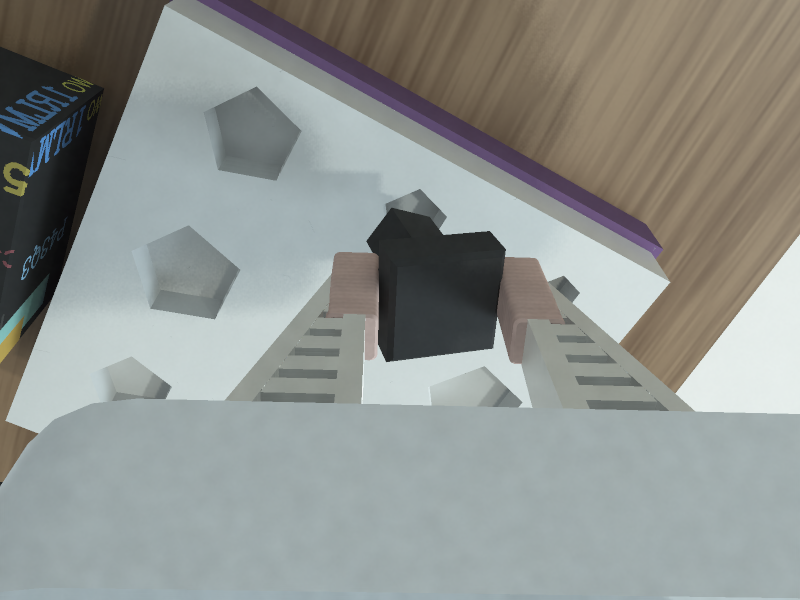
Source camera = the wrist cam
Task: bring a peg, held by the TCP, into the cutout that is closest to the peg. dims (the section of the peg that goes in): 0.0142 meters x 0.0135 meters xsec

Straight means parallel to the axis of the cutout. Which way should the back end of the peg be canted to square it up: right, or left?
It should be canted left.

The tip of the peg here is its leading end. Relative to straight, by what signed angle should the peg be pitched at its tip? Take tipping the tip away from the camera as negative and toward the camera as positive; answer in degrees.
-2°

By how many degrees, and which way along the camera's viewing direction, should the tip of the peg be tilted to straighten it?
2° away from the camera

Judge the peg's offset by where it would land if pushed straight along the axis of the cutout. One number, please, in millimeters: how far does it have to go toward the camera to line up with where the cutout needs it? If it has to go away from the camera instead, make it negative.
-1.9 mm

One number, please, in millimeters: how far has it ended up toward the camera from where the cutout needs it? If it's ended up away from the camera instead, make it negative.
+1.9 mm

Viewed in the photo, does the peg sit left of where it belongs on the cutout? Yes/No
Yes

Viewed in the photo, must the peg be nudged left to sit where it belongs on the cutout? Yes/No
No

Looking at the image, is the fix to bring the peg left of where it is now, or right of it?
The fix is to bring it right.

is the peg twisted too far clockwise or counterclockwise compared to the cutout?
counterclockwise

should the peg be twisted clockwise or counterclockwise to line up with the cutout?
clockwise
